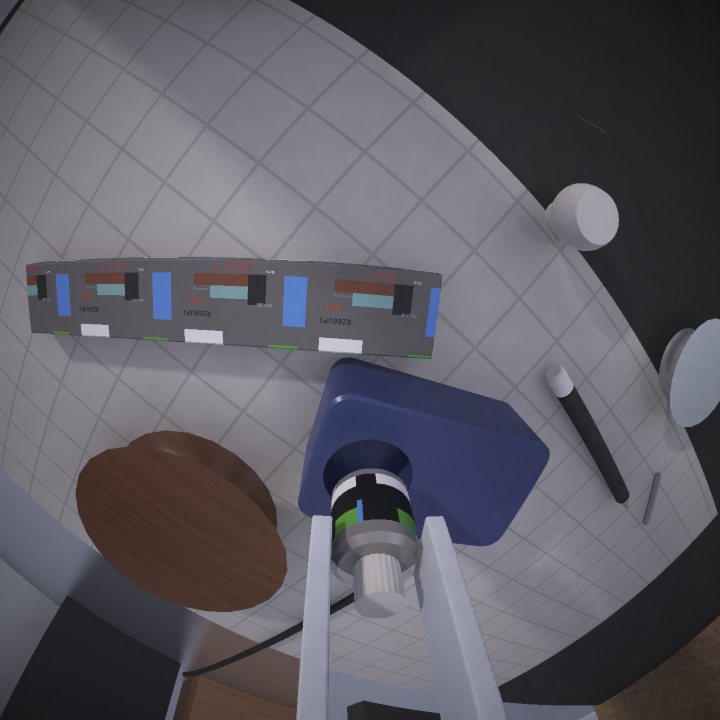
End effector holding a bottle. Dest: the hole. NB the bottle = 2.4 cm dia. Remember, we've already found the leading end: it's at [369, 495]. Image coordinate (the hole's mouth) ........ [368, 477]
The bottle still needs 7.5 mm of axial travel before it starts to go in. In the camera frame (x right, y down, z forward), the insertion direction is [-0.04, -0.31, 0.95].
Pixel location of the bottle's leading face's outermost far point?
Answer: [371, 517]
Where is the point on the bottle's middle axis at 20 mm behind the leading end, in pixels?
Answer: [373, 538]
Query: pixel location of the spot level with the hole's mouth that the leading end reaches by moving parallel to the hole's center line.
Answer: [368, 481]
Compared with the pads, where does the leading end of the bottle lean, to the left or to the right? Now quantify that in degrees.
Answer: 0.1 deg right
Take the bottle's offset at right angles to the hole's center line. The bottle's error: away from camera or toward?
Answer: Away from the camera.
